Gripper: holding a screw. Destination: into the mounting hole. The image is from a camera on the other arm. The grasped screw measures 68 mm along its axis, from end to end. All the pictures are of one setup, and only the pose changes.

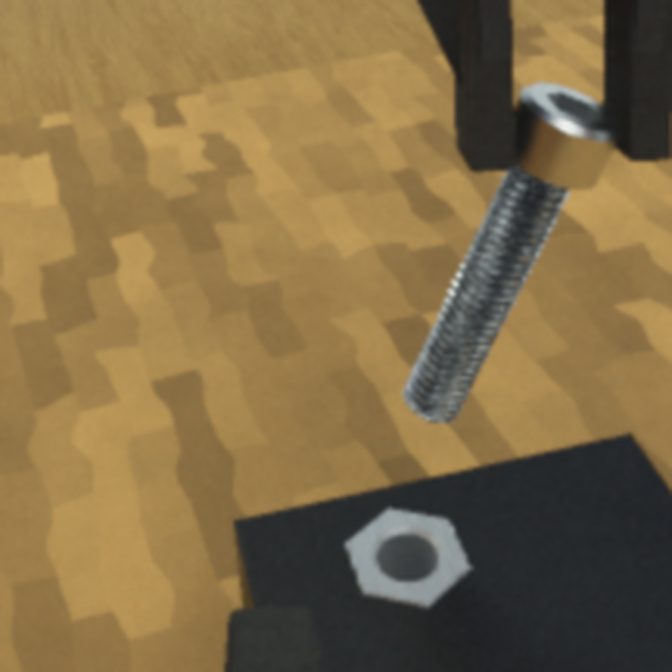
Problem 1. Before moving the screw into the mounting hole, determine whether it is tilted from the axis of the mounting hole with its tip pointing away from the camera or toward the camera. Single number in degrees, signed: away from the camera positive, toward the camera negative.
-3
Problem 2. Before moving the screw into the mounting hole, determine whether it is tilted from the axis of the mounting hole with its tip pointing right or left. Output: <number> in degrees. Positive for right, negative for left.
-21
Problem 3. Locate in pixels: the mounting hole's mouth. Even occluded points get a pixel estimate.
[407, 553]
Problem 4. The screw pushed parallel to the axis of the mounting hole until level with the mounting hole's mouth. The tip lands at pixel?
[429, 501]
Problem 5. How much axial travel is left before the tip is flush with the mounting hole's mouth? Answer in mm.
26 mm

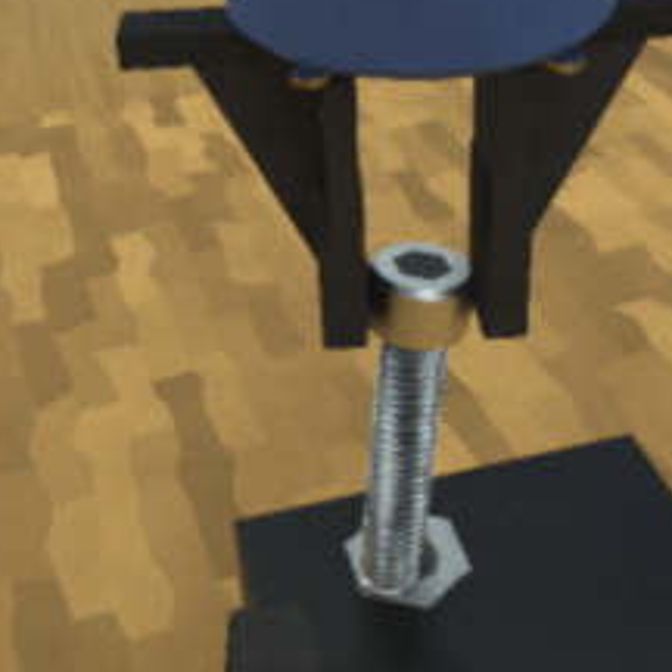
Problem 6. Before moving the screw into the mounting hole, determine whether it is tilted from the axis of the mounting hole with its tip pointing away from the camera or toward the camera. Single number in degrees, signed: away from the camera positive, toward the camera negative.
-5
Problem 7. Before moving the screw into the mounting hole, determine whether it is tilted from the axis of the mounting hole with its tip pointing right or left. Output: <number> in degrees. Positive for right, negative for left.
-6
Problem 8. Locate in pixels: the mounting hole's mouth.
[407, 553]
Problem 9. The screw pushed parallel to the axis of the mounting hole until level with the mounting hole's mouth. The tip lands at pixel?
[389, 577]
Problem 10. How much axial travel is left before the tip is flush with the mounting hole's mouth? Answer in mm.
1 mm

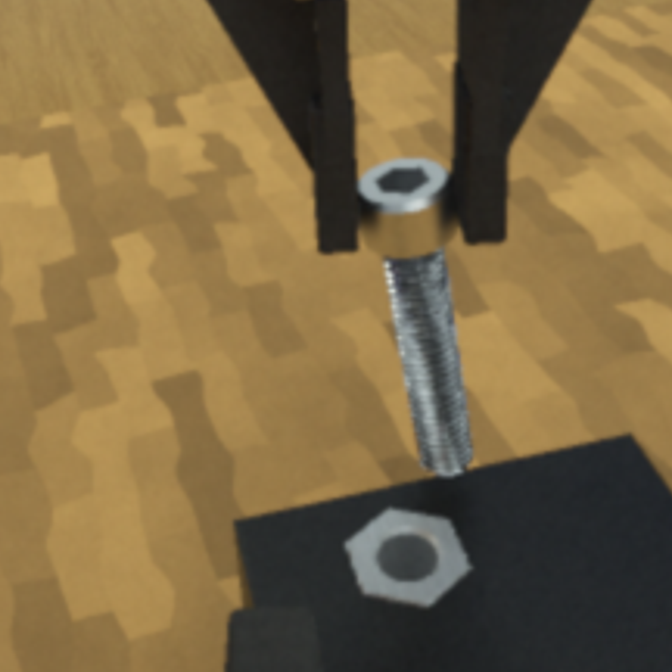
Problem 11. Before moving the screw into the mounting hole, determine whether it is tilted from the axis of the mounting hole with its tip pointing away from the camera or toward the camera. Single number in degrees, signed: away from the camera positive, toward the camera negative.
0
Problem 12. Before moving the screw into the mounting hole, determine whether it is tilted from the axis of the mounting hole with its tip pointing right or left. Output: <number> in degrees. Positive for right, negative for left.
+7
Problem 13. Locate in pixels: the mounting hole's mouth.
[407, 553]
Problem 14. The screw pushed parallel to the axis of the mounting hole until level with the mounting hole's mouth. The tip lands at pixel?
[446, 474]
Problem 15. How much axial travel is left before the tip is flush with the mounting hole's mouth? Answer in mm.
5 mm

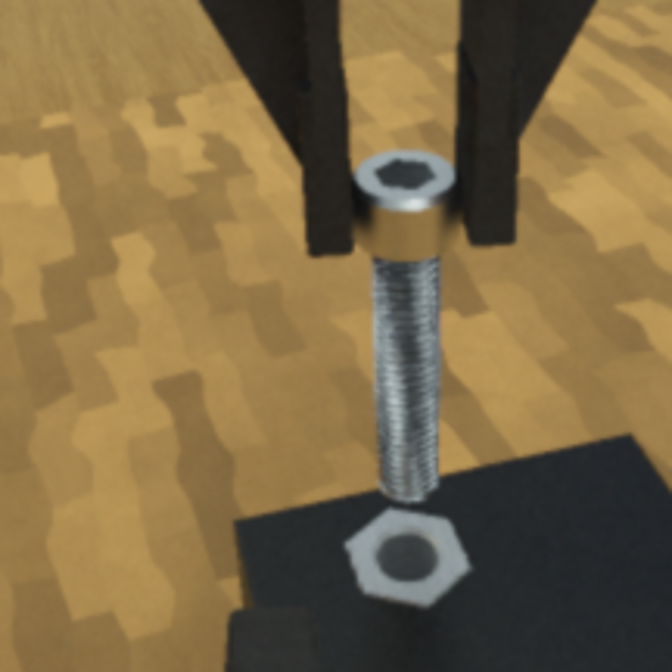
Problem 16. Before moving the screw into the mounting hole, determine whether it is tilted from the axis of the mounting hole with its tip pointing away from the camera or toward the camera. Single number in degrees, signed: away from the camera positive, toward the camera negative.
0
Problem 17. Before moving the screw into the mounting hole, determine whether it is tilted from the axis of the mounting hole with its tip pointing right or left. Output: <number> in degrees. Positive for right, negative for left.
0
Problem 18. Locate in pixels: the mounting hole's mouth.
[407, 553]
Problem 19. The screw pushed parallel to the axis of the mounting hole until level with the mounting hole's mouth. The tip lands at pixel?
[408, 545]
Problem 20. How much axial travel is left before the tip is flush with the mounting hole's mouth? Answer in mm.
17 mm

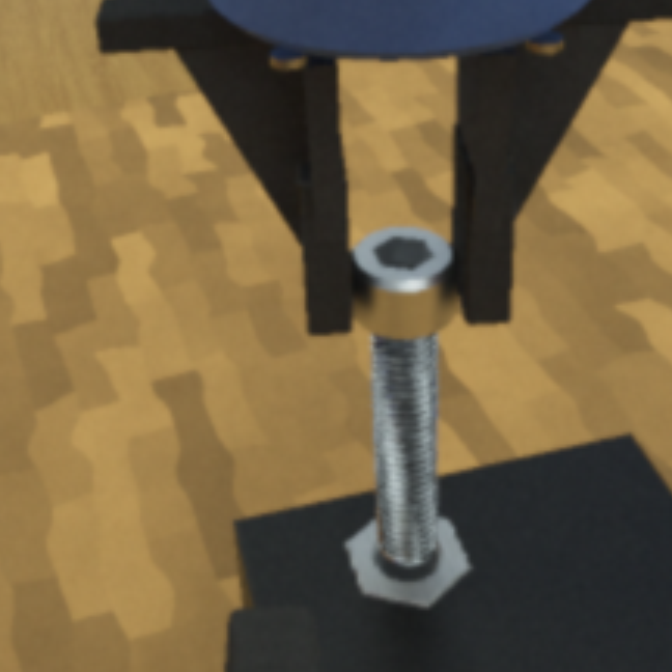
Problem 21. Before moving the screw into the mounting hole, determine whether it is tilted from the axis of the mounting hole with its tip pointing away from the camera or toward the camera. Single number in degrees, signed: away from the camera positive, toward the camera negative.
0
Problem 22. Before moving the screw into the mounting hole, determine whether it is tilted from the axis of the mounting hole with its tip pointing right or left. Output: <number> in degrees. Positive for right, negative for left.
0
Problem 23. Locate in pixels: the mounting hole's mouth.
[407, 553]
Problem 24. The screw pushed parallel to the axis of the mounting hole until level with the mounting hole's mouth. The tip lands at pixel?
[407, 553]
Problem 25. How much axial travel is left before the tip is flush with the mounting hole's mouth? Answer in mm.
3 mm

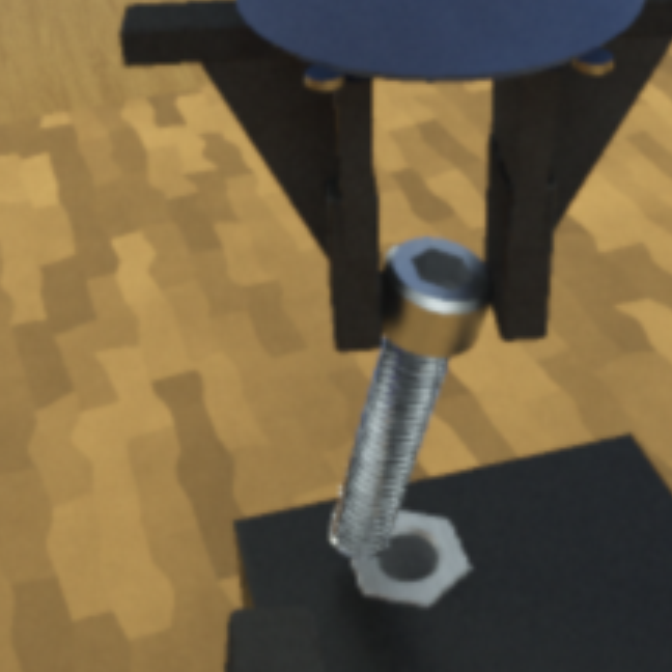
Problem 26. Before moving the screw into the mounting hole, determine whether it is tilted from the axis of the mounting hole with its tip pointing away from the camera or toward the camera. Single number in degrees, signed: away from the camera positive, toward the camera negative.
+5
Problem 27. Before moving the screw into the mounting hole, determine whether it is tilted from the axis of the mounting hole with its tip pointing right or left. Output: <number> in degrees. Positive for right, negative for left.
-13
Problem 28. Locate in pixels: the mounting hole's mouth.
[407, 553]
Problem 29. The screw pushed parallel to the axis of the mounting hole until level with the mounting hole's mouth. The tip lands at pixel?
[359, 557]
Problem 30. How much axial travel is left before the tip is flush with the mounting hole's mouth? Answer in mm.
6 mm

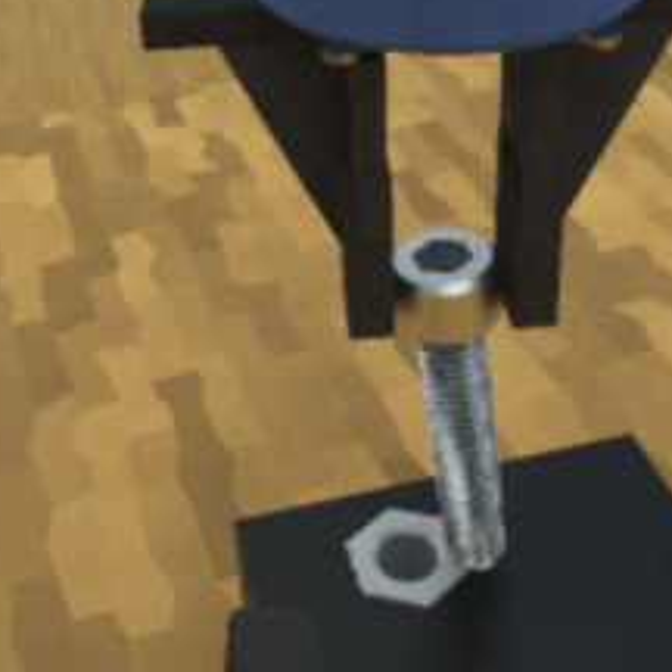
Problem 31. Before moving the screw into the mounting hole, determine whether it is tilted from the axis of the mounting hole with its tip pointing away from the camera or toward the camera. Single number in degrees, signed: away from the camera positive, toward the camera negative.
+1
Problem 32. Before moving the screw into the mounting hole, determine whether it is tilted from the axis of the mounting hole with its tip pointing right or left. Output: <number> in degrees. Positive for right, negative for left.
+6
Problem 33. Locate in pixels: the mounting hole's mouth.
[407, 553]
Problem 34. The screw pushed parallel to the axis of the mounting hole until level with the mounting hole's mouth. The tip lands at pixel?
[475, 563]
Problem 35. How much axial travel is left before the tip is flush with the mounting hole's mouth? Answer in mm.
5 mm

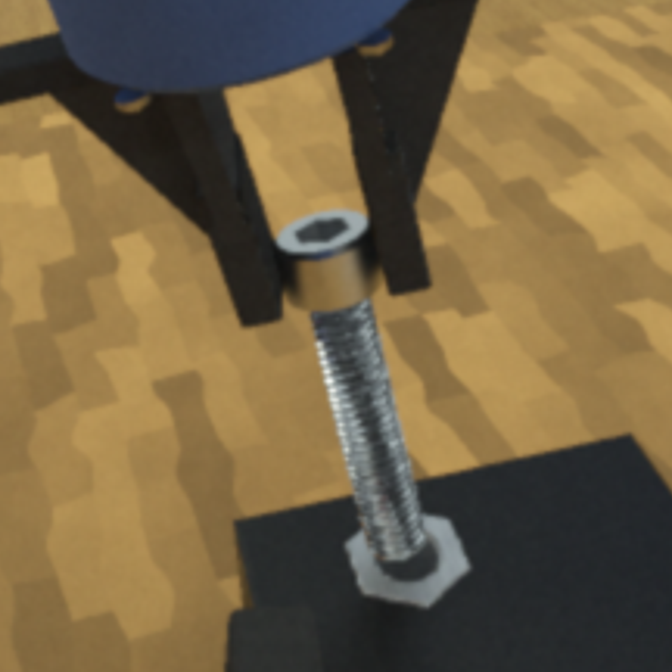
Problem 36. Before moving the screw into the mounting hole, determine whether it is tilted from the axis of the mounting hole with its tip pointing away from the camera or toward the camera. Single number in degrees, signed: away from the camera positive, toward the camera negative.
-8
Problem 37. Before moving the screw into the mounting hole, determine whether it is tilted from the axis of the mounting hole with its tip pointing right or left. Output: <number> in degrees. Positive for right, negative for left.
+10
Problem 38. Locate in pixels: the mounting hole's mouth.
[407, 553]
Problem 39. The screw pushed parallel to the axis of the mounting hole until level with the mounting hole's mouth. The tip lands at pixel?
[397, 555]
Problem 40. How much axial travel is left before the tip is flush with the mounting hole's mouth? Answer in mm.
4 mm
